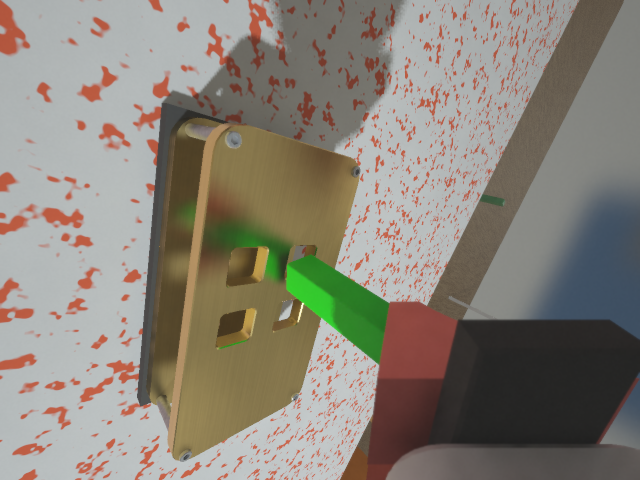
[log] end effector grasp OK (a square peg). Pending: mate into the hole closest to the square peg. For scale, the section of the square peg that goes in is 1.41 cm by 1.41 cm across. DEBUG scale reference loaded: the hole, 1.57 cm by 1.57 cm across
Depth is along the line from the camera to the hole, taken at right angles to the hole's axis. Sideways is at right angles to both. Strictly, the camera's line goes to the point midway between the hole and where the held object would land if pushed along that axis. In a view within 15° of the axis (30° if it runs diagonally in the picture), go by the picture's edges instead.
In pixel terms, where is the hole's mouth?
[301, 262]
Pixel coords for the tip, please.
[299, 272]
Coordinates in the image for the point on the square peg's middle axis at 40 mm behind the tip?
[371, 323]
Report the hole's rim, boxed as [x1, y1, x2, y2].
[284, 245, 317, 279]
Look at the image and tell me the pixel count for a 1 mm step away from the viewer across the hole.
1.5
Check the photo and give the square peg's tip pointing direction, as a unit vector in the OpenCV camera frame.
[-0.67, -0.39, 0.64]
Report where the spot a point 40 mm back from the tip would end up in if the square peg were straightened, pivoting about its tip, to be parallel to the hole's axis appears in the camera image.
[372, 320]
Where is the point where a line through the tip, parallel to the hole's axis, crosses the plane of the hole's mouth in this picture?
[294, 268]
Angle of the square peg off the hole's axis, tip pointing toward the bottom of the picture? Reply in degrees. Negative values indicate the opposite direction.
-2
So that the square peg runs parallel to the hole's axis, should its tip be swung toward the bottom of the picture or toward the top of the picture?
down
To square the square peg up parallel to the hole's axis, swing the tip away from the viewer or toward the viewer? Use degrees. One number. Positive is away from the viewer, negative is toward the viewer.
2
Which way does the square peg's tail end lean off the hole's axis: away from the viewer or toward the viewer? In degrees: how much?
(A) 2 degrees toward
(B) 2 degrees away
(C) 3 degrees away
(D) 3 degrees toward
B
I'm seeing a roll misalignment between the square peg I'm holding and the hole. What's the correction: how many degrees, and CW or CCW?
15° CW
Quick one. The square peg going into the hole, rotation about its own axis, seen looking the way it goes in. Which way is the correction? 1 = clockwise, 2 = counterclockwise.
1
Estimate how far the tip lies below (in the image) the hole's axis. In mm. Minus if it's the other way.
4
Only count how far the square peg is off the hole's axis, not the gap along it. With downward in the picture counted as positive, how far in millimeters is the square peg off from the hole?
+4 mm
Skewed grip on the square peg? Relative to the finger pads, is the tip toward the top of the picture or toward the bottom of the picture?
up
